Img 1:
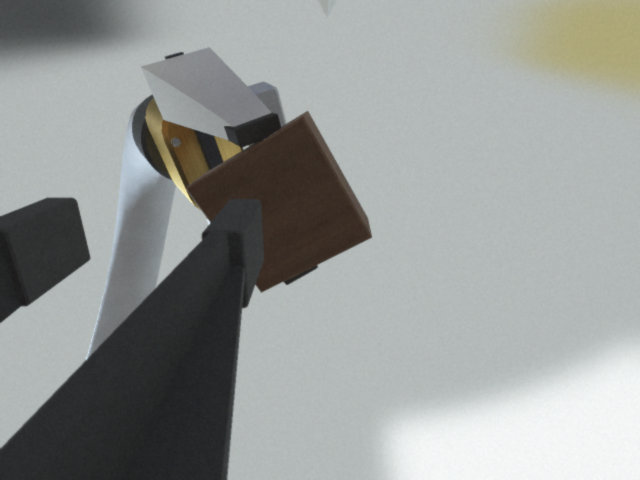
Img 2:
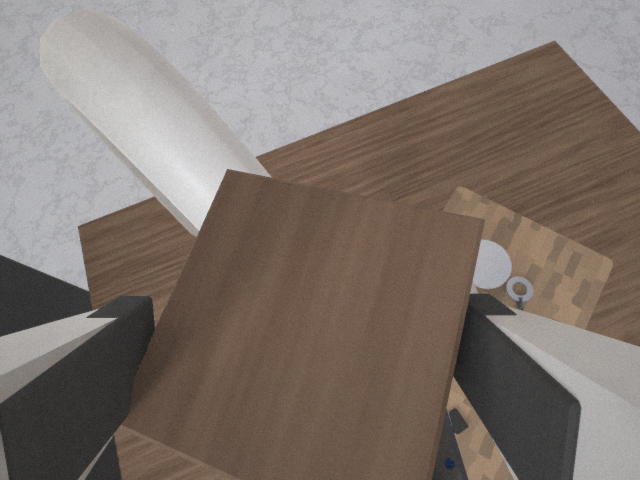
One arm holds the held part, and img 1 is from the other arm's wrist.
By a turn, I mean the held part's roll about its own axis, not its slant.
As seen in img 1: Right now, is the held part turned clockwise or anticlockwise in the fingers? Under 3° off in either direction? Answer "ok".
Anticlockwise

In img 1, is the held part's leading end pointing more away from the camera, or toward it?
Toward
